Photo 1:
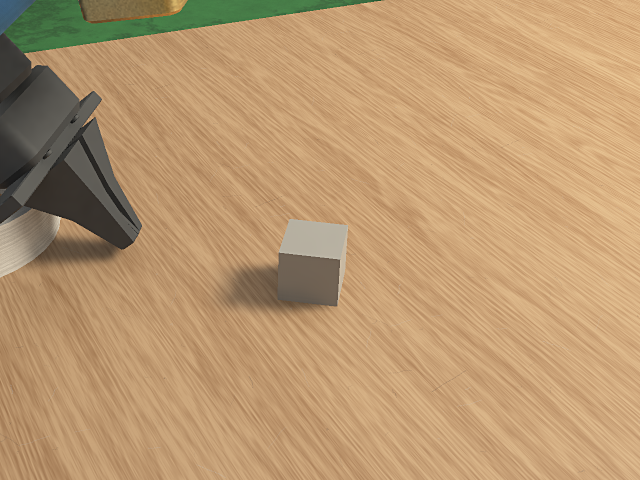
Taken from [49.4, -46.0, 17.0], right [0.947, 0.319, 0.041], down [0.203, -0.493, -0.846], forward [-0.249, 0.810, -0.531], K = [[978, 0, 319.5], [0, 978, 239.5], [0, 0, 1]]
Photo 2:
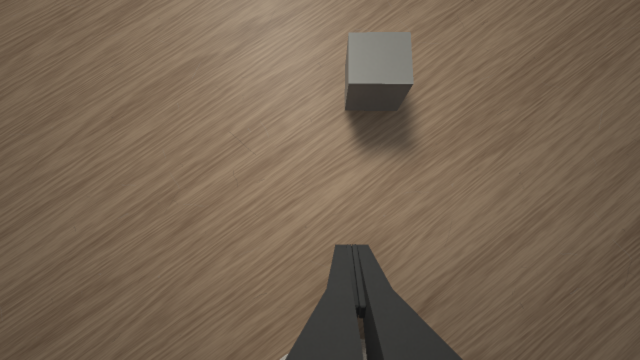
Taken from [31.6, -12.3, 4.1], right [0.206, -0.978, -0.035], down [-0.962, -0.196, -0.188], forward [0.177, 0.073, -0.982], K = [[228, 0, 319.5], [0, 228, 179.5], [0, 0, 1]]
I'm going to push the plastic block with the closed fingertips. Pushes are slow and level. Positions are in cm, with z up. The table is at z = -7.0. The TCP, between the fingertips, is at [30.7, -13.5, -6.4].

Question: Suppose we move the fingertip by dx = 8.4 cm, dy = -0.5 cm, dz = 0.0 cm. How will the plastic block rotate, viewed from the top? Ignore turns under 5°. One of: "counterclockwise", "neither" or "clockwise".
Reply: counterclockwise

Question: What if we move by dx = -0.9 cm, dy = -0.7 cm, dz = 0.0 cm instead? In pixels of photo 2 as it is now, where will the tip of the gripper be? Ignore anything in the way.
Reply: [363, 273]
